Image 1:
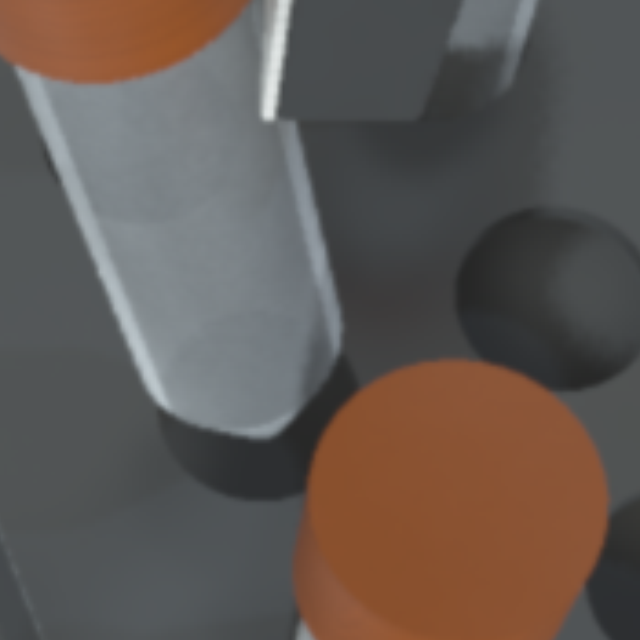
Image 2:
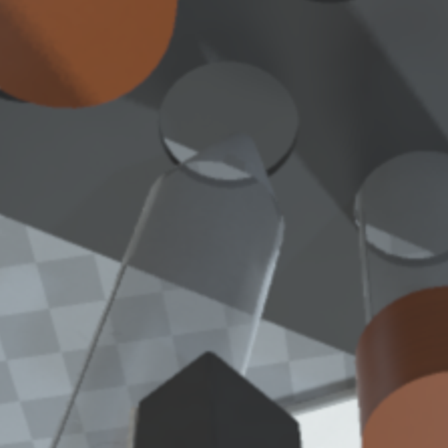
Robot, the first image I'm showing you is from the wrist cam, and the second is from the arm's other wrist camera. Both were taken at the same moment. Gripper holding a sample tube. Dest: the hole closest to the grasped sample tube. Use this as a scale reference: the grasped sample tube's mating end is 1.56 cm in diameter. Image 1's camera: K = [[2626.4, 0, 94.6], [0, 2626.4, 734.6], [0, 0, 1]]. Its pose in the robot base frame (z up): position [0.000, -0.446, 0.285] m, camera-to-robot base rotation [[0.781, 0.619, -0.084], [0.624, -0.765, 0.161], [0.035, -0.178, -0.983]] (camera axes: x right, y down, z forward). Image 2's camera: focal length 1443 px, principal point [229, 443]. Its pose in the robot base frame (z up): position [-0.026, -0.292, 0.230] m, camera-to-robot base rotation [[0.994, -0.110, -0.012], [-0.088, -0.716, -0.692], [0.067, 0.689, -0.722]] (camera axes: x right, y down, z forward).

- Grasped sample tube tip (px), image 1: [262, 415]
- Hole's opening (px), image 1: [259, 405]
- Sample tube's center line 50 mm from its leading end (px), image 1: [153, 71]
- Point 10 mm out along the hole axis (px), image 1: [267, 354]
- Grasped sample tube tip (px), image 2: [239, 146]
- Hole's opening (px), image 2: [228, 127]
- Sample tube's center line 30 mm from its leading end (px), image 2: [182, 315]
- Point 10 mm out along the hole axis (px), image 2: [226, 171]
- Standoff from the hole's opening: 2 mm
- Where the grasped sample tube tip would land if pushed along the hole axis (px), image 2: [239, 136]
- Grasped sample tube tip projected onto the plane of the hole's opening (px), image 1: [261, 426]
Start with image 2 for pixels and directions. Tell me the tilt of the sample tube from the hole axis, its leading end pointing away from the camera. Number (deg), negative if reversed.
-6
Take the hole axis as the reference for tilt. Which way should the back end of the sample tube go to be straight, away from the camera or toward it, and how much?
Toward the camera, 6 degrees.
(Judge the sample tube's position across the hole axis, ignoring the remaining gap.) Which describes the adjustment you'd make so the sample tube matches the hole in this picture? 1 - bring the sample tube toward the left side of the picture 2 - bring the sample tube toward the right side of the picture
1
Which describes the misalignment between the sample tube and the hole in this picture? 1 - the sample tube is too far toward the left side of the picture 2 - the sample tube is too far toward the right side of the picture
2
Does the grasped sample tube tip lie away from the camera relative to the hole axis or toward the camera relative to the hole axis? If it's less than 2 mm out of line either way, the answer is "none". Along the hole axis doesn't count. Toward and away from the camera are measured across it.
none
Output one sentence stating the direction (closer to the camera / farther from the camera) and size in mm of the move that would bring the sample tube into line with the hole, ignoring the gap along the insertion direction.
Move it 1 mm closer to the camera.
